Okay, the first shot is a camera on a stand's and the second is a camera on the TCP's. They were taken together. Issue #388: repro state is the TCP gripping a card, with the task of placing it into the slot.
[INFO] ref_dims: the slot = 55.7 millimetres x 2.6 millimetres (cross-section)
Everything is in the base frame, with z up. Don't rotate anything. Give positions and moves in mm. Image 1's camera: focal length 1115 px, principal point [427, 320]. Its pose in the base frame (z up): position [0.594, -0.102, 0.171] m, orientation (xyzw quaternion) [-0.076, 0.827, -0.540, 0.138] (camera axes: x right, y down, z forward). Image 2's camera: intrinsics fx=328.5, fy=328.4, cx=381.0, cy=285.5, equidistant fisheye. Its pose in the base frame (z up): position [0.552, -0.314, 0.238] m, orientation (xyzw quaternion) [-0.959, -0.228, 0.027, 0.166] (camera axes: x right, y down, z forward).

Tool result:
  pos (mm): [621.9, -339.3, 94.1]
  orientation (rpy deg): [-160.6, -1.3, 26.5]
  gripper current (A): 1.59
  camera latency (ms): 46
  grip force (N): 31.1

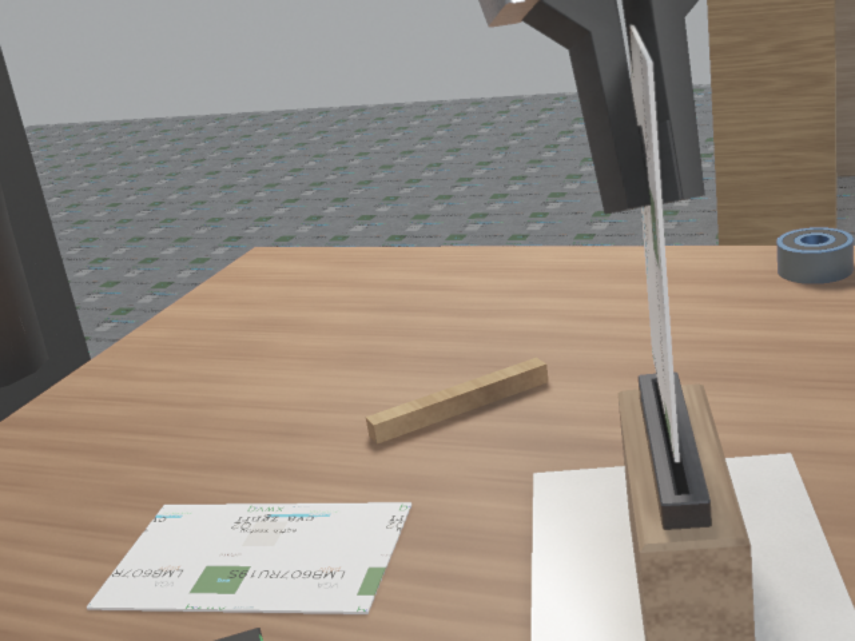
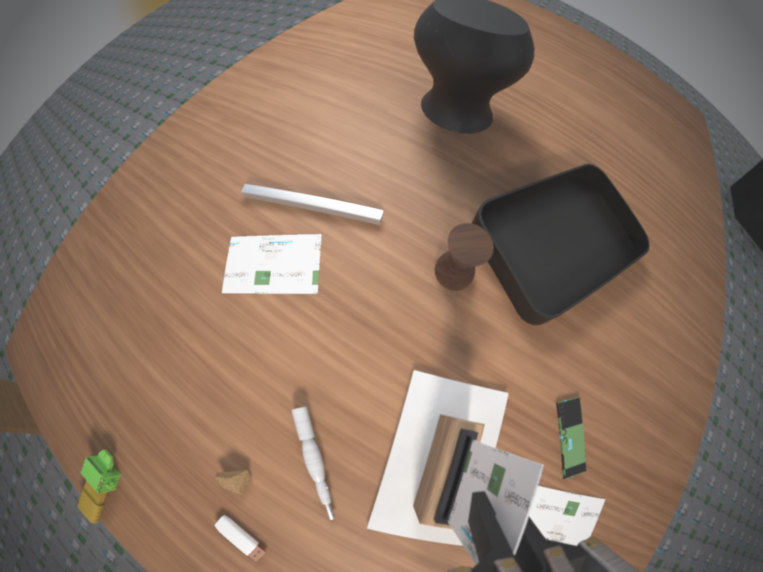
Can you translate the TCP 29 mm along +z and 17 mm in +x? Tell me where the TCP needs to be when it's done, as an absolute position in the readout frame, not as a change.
[638.9, -339.3, 123.1]
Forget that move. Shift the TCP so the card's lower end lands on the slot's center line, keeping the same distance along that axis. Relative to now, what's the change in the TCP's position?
[-0.8, 0.0, 0.0]
